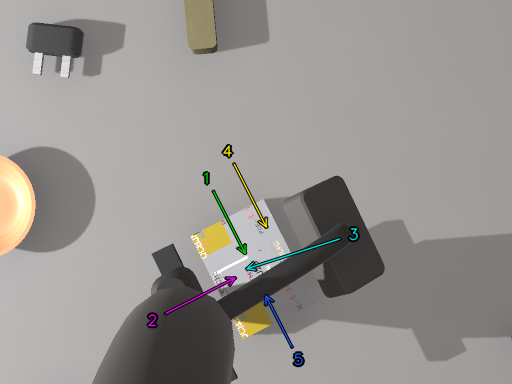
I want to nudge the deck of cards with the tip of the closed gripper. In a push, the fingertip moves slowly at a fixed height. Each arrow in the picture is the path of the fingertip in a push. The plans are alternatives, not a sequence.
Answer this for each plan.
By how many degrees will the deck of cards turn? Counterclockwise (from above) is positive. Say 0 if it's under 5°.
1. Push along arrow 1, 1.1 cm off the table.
0
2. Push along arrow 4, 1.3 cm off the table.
-14
